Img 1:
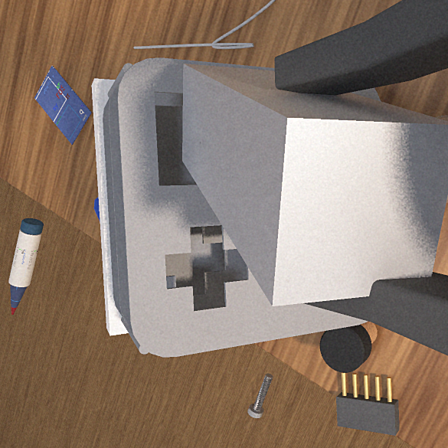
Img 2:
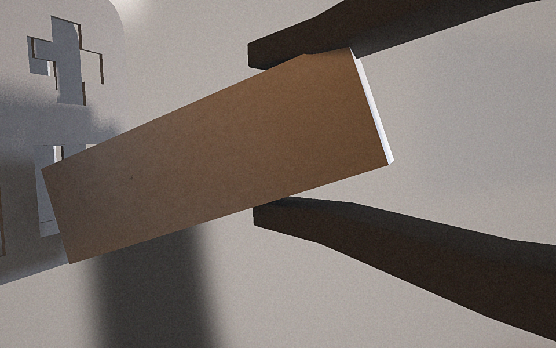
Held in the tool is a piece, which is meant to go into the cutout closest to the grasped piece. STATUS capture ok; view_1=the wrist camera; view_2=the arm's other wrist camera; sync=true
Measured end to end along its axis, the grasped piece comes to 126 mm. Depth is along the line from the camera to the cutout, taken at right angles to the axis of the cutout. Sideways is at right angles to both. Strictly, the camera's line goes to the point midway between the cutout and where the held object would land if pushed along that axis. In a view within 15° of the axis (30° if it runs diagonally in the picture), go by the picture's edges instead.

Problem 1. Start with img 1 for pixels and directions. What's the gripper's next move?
Swing the piece's tail end 14 degrees toward the top of the picture and 12 degrees further from the camera, pivoting on its tip. Shift the piece 5 mm toward the bottom of the picture and 10 mm nearer to the camera. Then guide it straight in.
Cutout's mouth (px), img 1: (202, 139)
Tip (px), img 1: (230, 115)
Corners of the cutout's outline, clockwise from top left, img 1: (154, 91), (243, 96), (246, 183), (159, 185)
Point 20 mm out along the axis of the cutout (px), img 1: (215, 135)
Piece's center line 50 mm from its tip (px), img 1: (264, 140)
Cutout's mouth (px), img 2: (78, 187)
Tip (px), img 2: (93, 208)
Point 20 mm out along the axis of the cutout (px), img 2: (109, 187)
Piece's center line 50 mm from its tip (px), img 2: (186, 174)
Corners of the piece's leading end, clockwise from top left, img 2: (40, 169), (112, 164), (136, 241), (69, 264)
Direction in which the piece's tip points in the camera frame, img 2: [-0.90, 0.30, 0.33]
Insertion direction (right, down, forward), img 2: [-0.91, -0.01, 0.40]
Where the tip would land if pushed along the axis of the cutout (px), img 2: (65, 207)
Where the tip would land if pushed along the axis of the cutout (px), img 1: (217, 121)
